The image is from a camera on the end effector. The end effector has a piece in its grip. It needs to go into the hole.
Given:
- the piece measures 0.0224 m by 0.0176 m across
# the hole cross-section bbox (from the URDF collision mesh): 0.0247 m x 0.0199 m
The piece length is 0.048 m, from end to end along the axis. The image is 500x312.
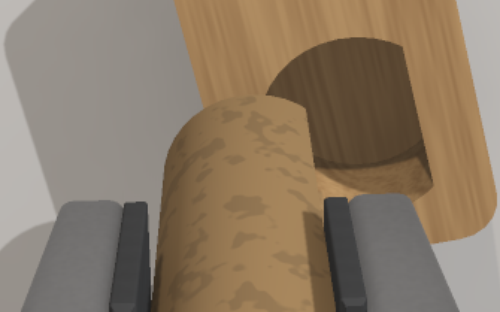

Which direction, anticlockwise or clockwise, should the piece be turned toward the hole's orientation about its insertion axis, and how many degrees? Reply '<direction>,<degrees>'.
anticlockwise,13
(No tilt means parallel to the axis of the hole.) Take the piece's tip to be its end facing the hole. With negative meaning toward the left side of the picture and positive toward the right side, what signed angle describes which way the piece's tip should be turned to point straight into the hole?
+4°
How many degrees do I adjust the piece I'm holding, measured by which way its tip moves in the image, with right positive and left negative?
4°
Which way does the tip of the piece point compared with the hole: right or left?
Left
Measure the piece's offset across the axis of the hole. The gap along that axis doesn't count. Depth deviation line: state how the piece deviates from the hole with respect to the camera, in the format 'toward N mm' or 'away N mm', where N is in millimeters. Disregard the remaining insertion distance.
away 5.1 mm
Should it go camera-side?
Yes.
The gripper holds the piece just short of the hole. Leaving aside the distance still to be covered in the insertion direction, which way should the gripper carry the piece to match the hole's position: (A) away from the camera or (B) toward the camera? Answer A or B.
B
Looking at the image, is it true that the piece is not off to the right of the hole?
Yes
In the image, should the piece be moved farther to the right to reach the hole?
Yes
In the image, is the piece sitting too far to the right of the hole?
No
